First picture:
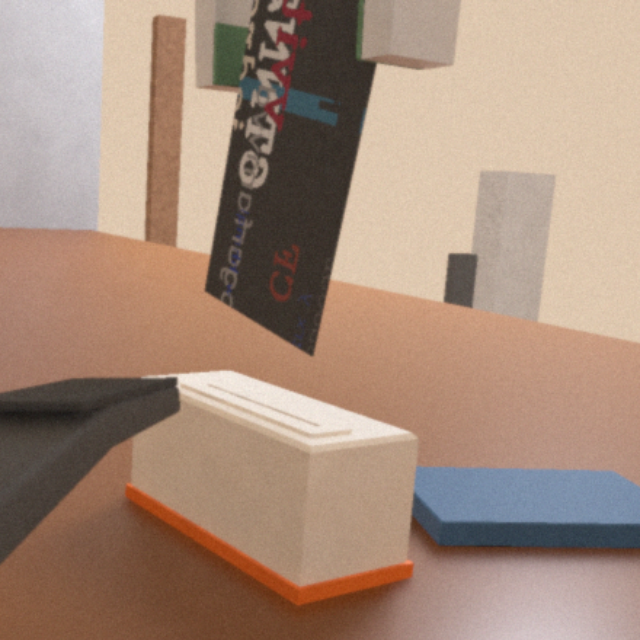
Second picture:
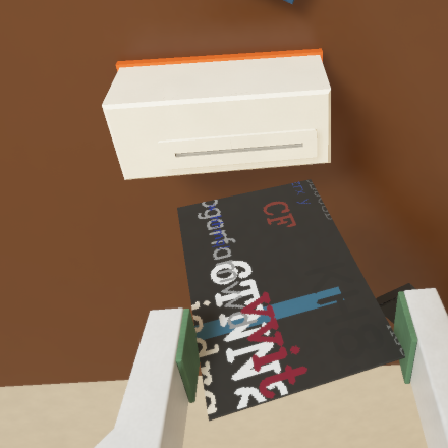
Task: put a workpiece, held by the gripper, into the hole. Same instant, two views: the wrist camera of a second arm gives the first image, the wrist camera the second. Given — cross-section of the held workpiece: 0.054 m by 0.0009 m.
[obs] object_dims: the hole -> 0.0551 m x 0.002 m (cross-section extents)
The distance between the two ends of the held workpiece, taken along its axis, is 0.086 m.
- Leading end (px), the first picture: [254, 321]
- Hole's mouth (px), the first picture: [259, 403]
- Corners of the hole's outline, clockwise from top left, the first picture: [206, 385], [211, 384], [320, 425], [314, 426]
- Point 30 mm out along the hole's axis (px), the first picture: [265, 300]
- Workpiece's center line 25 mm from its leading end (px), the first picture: [271, 234]
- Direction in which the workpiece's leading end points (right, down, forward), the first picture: [-0.17, 0.92, 0.35]
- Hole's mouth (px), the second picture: [240, 150]
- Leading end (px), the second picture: [246, 193]
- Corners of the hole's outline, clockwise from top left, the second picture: [175, 153], [302, 143], [302, 147], [176, 157]
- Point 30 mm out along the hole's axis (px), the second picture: [239, 193]
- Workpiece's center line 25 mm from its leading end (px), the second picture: [260, 234]
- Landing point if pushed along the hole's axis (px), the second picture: [245, 158]
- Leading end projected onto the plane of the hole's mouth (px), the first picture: [249, 406]
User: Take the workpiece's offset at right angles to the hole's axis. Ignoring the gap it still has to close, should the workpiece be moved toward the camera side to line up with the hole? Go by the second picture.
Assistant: Yes
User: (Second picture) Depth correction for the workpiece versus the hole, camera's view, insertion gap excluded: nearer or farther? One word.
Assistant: nearer
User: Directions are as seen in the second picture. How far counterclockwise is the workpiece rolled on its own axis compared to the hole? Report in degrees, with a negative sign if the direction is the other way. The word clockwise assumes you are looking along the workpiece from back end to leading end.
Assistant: 0
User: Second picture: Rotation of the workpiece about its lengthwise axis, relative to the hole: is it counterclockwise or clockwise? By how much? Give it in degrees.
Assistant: 0°
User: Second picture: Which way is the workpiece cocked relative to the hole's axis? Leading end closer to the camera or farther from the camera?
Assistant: Farther
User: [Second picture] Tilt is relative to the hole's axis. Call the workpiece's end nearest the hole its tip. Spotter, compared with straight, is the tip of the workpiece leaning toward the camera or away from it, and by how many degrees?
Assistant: Away from the camera, 2°
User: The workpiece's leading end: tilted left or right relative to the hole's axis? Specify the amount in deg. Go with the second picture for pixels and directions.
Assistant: 11° left
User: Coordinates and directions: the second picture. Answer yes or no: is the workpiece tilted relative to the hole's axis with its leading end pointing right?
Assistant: No
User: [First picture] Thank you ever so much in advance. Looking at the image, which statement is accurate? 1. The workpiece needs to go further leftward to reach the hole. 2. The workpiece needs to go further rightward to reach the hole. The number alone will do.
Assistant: 2
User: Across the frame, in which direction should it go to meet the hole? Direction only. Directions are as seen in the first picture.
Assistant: right
